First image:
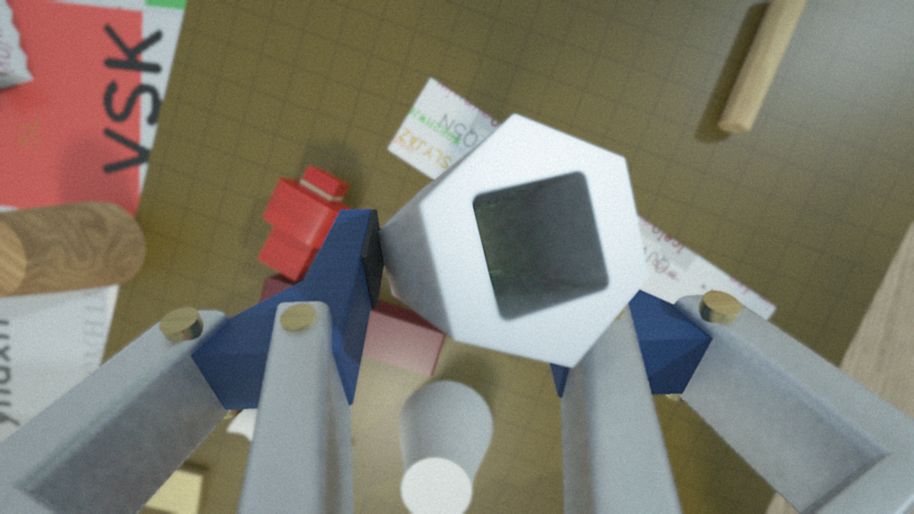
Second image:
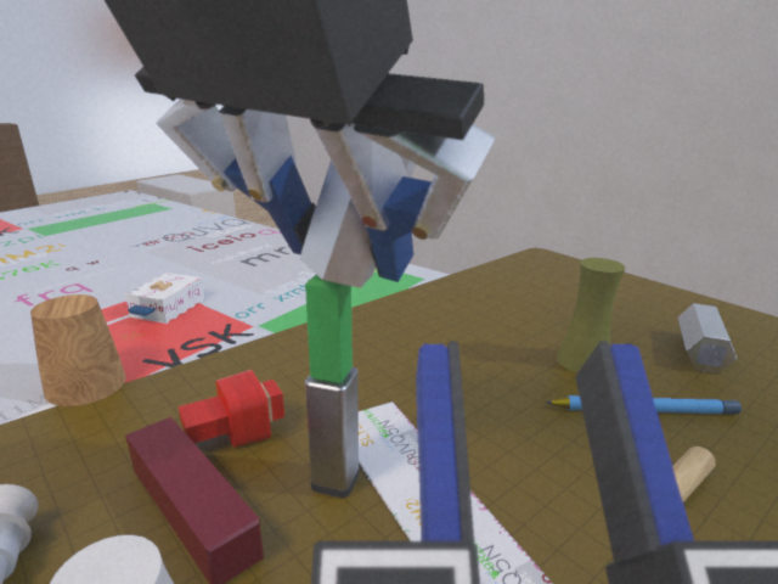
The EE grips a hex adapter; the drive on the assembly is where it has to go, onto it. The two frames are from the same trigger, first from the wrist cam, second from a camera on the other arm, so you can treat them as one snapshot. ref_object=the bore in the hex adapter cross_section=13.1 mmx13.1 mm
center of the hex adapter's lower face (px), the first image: (436, 250)
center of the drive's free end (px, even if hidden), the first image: (418, 245)
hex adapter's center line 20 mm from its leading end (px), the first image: (463, 248)
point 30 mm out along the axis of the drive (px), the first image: (392, 264)
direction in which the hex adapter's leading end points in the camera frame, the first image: [-0.27, -0.01, 0.96]
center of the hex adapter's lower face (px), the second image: (337, 268)
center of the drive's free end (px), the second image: (328, 276)
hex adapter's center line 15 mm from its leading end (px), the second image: (350, 228)
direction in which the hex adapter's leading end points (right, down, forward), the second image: [-0.35, 0.83, 0.44]
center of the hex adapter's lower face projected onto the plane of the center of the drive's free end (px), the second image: (337, 279)
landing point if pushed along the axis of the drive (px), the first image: (438, 248)

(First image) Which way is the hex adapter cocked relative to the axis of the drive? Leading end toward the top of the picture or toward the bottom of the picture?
down

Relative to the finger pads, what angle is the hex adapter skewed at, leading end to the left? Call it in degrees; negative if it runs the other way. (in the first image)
+15

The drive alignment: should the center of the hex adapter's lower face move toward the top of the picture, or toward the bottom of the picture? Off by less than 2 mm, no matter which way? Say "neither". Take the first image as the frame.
neither

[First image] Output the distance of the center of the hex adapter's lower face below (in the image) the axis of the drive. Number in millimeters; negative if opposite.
+0.7

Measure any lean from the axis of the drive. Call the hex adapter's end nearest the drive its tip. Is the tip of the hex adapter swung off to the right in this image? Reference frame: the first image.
No.

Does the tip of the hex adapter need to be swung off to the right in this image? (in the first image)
Yes.

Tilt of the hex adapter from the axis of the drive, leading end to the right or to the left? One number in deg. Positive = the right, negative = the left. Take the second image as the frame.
-19

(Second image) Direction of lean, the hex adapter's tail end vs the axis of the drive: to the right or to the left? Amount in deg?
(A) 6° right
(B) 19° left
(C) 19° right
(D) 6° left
C
